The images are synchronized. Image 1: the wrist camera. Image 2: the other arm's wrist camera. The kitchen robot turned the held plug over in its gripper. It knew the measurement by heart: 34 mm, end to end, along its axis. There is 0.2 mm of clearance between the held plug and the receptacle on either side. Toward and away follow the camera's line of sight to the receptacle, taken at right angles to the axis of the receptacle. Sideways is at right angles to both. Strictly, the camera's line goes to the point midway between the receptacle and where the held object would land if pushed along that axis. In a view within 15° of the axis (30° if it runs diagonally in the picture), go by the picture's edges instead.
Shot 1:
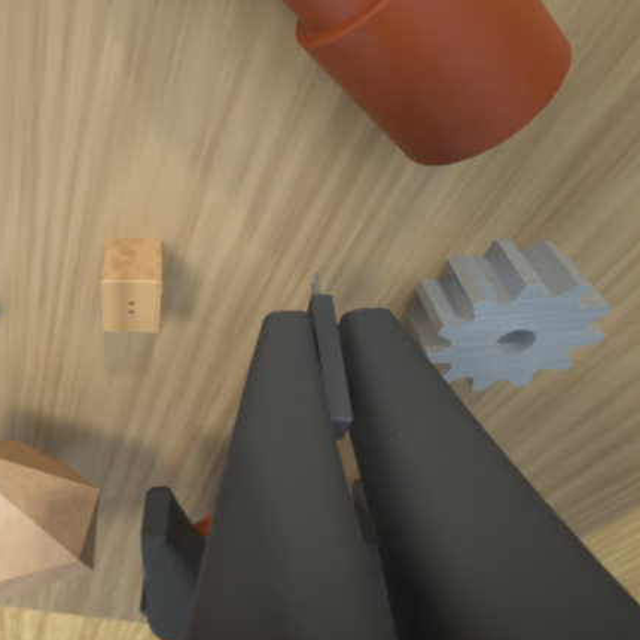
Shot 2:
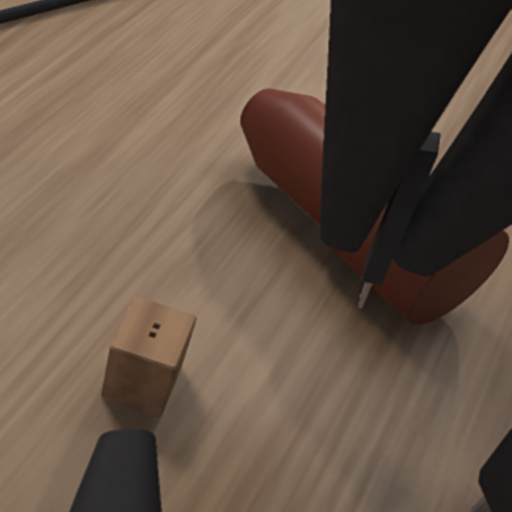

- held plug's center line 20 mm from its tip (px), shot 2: (397, 214)
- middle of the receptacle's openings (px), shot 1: (132, 308)
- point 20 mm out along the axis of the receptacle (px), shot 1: (129, 377)
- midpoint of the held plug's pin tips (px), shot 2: (361, 301)
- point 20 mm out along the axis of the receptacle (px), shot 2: (175, 249)
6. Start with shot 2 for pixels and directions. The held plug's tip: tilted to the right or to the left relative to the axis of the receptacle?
right
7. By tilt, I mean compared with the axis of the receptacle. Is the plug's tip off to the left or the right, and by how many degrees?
The right, 5.1°
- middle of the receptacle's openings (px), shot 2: (154, 330)
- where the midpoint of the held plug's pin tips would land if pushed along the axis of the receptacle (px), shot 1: (306, 252)
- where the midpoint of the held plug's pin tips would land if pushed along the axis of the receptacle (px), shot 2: (344, 331)
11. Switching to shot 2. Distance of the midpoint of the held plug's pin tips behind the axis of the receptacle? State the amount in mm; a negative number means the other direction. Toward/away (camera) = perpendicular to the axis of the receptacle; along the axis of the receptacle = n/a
+17.5
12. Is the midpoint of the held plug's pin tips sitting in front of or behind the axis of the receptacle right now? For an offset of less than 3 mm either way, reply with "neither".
behind
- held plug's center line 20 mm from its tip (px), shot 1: (325, 360)
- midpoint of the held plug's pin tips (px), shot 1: (314, 279)
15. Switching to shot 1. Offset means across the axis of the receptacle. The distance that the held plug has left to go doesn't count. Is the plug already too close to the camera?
Yes
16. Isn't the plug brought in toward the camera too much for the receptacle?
Yes
